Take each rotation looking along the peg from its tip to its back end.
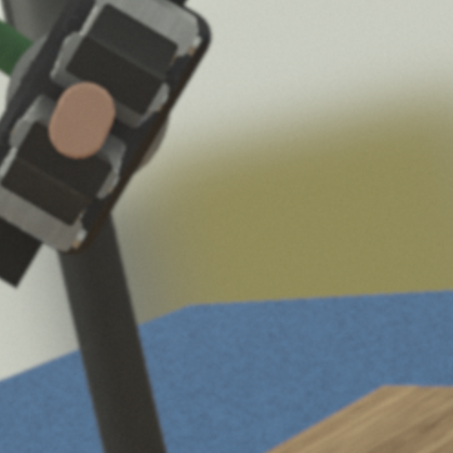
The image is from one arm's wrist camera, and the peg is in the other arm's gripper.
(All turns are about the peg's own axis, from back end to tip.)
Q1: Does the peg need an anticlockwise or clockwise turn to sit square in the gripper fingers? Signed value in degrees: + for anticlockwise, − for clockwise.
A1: -7
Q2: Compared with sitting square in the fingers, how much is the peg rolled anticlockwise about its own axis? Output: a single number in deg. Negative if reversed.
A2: +7
